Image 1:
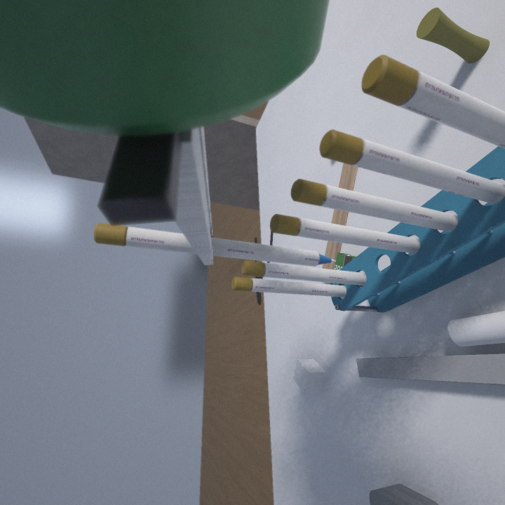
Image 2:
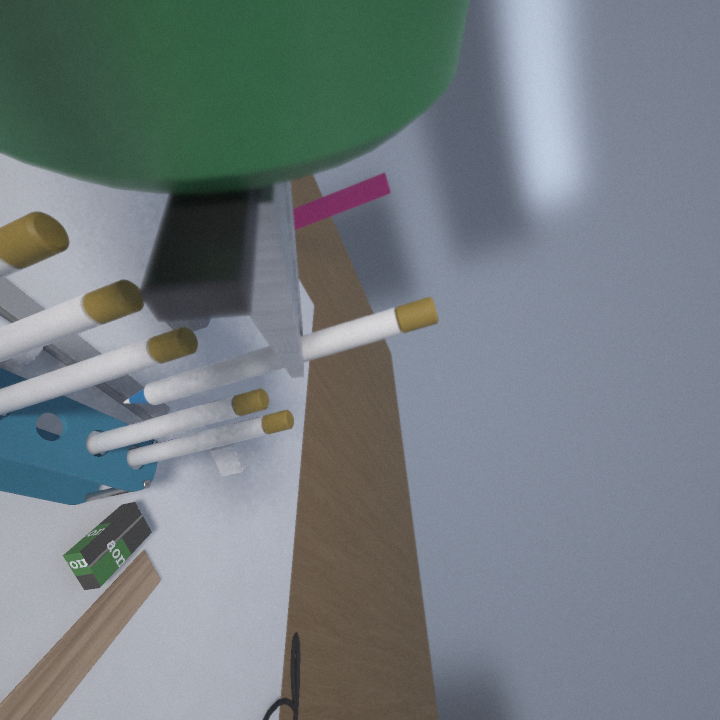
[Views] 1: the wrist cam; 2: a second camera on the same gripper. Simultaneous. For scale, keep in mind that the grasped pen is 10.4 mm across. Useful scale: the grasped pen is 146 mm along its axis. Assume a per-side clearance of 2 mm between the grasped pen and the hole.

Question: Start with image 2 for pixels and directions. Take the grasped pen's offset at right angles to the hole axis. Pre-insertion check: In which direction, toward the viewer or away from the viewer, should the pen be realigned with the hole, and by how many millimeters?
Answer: Toward the viewer, 2 mm
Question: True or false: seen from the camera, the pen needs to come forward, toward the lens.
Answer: True
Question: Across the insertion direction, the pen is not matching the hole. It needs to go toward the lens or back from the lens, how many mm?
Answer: Toward the lens, 2 mm.
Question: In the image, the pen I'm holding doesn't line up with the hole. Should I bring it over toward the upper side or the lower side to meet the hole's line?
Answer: lower
